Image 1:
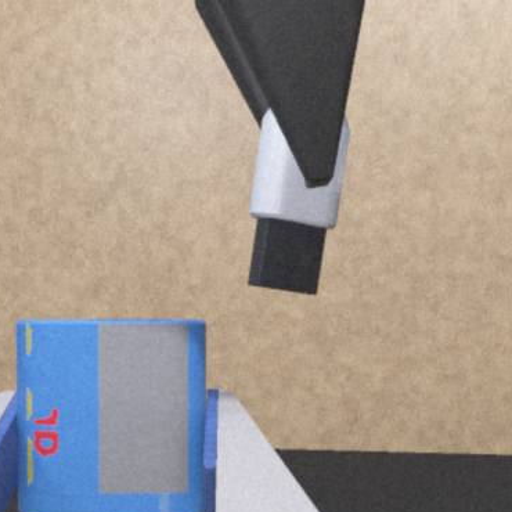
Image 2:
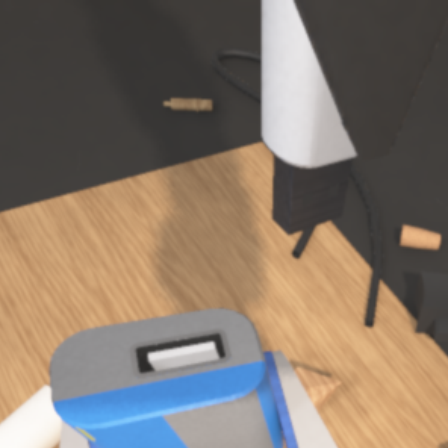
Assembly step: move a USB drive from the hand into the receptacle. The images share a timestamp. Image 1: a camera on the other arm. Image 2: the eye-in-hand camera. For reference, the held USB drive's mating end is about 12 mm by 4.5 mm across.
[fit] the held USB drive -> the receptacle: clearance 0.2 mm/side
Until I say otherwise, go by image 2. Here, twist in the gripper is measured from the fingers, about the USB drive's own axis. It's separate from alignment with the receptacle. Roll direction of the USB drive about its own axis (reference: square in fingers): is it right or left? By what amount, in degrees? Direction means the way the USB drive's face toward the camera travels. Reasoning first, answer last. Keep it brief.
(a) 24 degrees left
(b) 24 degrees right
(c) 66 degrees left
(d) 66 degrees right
Across its tip, its midline runs from [279, 228] to [334, 209]
Square in the fingers, that would run from [272, 217] to [341, 219]
So it's rolled about 24° right
Final answer: b
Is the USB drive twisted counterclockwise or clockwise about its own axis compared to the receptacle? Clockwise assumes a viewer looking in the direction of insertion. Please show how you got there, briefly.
Across its tip, its midline runs from [279, 228] to [334, 209]
Matched to the receptacle, that would run from [272, 217] to [341, 219]
So it's rolled about 24° counterclockwise
Final answer: Counterclockwise
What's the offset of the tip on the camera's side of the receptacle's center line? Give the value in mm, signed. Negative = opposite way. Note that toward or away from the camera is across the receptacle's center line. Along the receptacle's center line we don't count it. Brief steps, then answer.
Image 2: tip at [308, 218], receptacle at [181, 352]
Image 1: tip at [282, 290], receptacle at [132, 319]
Let g be the gap along the axis, d the offset away from image 2's camera, and s the offset to the right in image 2
s ≈ 24.1 mm
In image 2 it looks 12.8 mm out along the axis: 0.63 g + 0.75 d - 0.21 s = 12.8
In image 1 it looks 5.2 mm out along the axis: 1.0 g + 0.02 d = 5.2
Solving: g = 4.8 mm, d = 19.8 mm
Final answer: -19.8
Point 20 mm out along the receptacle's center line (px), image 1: [132, 193]
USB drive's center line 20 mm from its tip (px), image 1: [298, 178]
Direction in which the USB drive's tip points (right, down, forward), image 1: [-0.14, 0.99, 0.05]
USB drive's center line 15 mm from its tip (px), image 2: [318, 120]
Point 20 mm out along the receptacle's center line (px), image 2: [119, 239]
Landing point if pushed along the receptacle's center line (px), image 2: [309, 242]
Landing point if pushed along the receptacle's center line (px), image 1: [282, 317]
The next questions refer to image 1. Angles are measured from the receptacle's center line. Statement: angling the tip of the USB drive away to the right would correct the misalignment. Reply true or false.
true
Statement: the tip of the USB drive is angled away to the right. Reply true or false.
false
